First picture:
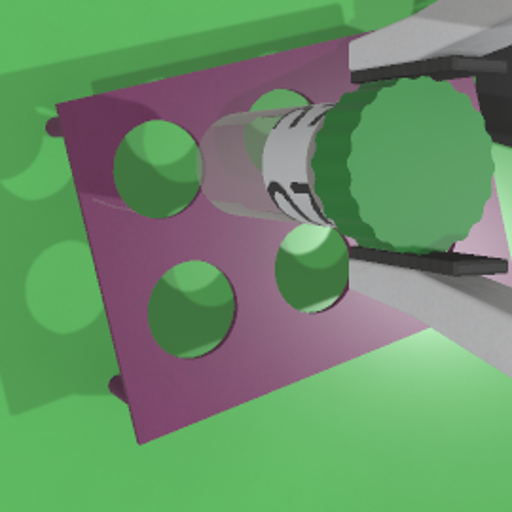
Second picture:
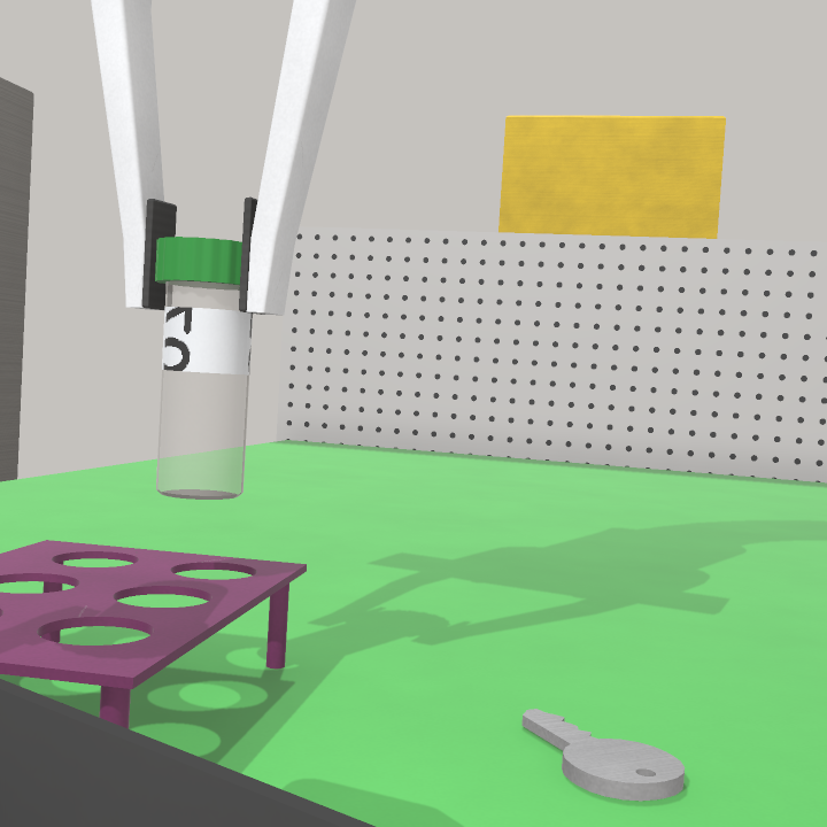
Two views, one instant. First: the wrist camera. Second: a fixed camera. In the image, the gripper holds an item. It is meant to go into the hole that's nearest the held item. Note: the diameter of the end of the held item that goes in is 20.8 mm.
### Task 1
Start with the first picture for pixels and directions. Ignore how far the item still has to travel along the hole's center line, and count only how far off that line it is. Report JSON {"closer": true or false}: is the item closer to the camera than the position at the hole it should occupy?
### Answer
{"closer": false}
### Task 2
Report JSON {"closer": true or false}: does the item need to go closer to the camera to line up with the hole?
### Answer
{"closer": true}
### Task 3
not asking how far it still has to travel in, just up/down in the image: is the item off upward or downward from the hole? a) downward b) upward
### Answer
b
